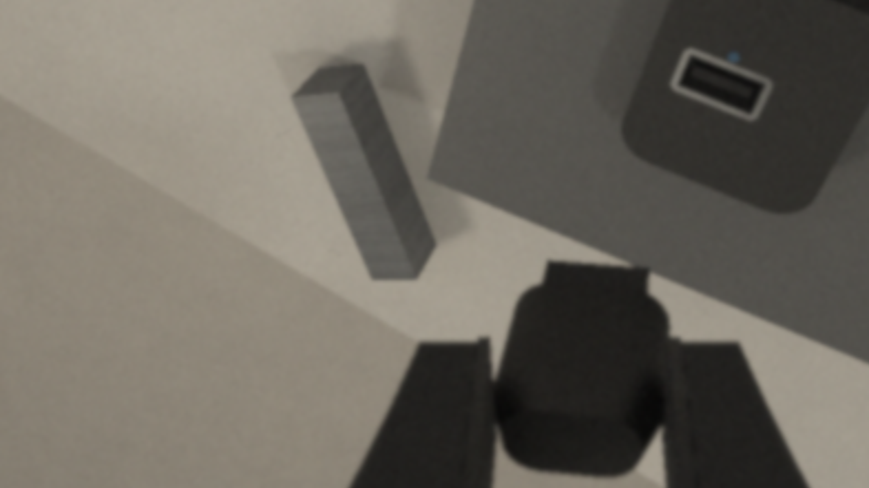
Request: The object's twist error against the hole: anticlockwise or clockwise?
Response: The twist error is anticlockwise.

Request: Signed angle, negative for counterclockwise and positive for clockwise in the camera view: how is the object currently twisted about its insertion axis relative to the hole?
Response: -18°

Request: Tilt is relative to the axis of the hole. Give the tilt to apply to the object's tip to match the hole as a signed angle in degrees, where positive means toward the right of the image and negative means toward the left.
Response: +7°

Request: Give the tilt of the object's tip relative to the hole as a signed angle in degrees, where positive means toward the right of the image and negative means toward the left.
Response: -7°

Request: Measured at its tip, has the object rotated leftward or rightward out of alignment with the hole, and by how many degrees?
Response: Leftward, 7°

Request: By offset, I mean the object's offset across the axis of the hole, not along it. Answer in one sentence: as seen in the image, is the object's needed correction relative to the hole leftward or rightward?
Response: Its needed correction is rightward.

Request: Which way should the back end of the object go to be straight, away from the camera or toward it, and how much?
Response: Away from the camera, 7 degrees.

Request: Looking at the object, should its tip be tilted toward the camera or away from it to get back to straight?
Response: toward
